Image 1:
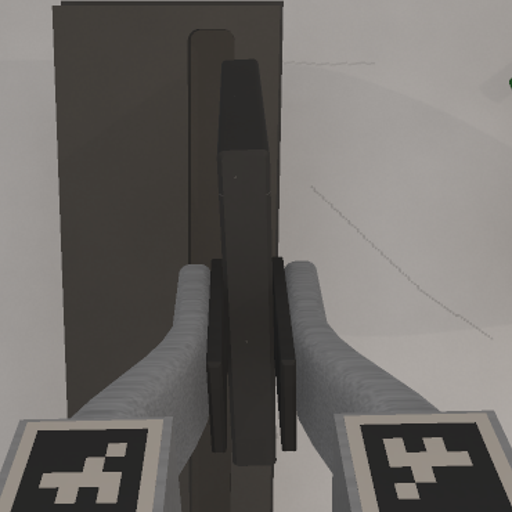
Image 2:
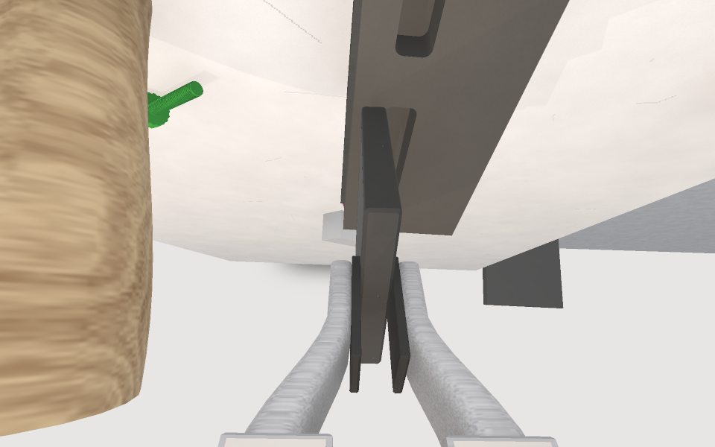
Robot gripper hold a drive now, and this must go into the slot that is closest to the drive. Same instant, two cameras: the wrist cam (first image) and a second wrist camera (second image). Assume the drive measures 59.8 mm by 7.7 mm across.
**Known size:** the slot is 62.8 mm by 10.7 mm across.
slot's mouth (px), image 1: (210,165)
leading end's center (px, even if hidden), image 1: (244,189)
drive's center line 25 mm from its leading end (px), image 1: (246,242)
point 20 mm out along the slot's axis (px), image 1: (208,180)
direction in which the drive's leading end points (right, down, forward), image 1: [0.04, -0.41, 0.91]
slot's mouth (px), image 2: (387,176)
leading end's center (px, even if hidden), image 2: (368,185)
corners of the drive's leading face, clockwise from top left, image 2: (363,107), (383,108), (372,244), (357,244)
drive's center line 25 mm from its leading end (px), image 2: (371,230)
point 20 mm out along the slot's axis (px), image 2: (389,216)
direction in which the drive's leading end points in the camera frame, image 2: [0.00, -0.64, 0.77]
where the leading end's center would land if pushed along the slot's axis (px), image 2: (368,167)
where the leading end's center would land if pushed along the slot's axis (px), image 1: (243,181)
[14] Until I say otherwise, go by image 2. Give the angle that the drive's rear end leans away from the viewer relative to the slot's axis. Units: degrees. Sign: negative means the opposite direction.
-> -13
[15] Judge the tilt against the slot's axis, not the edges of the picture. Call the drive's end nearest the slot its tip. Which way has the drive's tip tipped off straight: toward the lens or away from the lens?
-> Away from the lens, by 13°.
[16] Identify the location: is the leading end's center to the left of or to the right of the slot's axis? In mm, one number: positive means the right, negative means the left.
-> -7.2
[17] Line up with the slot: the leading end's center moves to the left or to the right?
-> right
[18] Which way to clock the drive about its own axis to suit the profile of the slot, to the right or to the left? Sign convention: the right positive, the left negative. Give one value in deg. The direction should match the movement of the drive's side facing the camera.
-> 3
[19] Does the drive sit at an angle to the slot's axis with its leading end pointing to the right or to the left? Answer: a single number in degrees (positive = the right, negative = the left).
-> -2
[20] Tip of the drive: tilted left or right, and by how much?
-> Left by 2°
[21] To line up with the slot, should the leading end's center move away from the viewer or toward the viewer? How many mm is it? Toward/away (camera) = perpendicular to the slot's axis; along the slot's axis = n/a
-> 5.1 mm away
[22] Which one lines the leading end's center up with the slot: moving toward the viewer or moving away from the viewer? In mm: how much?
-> 5.1 mm away
